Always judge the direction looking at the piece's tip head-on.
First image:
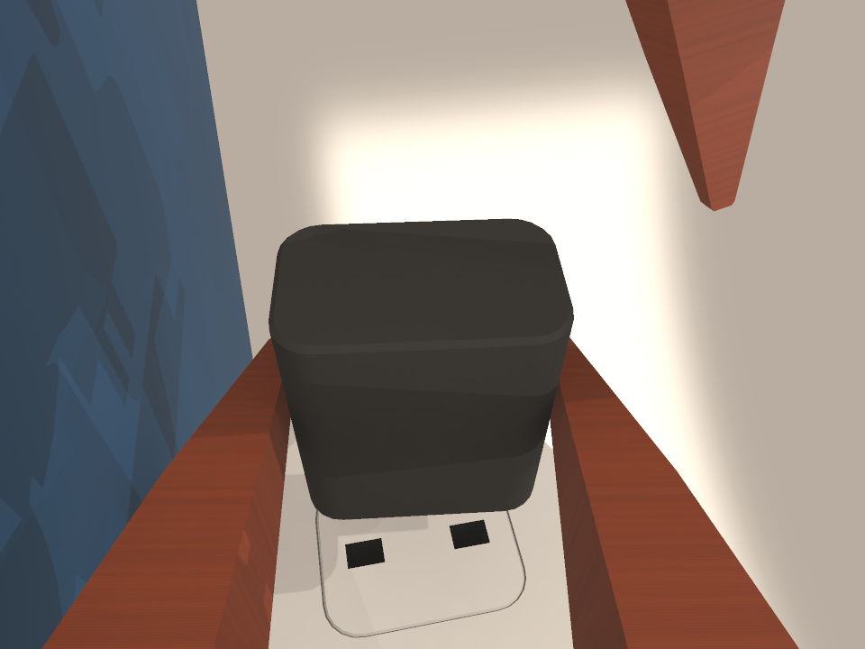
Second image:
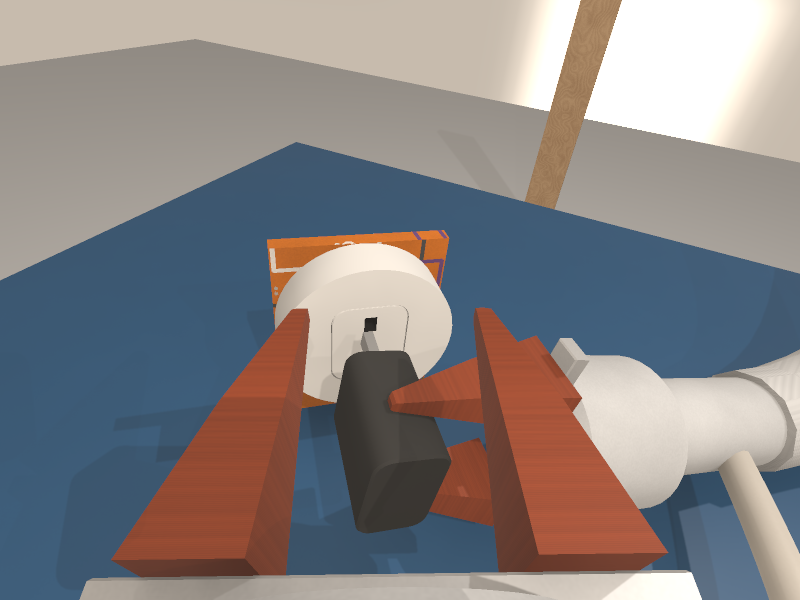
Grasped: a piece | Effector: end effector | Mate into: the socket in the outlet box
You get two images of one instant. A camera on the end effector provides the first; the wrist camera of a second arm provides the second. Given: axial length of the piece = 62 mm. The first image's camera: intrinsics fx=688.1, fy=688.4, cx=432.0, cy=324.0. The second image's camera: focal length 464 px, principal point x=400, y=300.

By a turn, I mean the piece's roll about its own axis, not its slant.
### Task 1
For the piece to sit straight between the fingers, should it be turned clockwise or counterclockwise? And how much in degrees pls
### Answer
Counterclockwise, 3°

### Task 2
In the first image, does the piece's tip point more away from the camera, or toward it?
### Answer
Away

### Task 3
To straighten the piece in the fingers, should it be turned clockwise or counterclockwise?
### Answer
Counterclockwise
